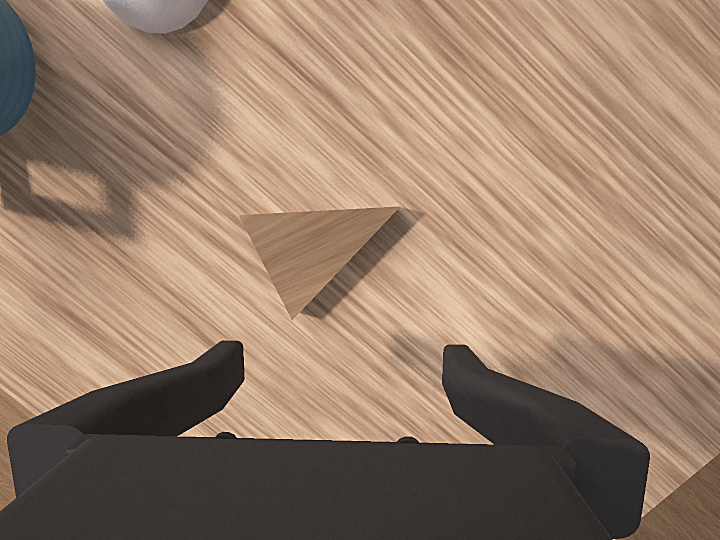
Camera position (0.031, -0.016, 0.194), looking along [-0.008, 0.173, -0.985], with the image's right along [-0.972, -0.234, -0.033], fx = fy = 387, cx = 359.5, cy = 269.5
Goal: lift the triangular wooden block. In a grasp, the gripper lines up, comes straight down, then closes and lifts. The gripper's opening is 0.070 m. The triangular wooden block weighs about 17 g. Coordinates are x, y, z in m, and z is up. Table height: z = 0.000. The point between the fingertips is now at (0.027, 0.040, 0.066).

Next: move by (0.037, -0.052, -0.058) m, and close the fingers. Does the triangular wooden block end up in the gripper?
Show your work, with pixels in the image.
Open fingertips: (227, 196) and (373, 196)
Their height above the table: 0.008 m
Way in: a finger hits the triangular wooden block at (373, 209).
Answer: No

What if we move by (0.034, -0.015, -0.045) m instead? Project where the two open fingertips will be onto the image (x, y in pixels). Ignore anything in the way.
(210, 275) and (362, 277)

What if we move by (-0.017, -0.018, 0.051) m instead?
(260, 400) and (587, 407)
